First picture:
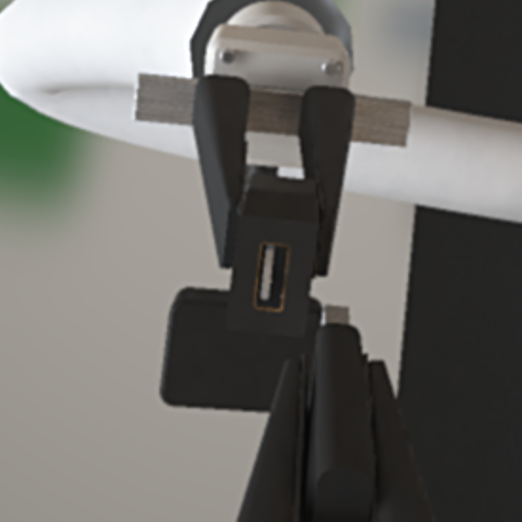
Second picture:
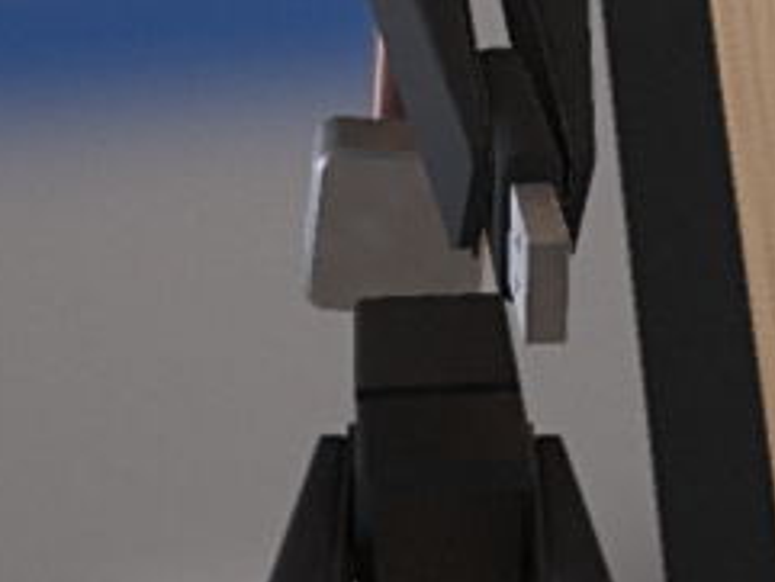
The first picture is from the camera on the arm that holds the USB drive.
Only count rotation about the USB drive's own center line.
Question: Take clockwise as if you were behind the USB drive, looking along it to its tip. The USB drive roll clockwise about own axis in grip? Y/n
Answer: Yes
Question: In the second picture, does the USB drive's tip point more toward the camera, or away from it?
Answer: Toward
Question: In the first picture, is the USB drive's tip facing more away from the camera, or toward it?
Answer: Away
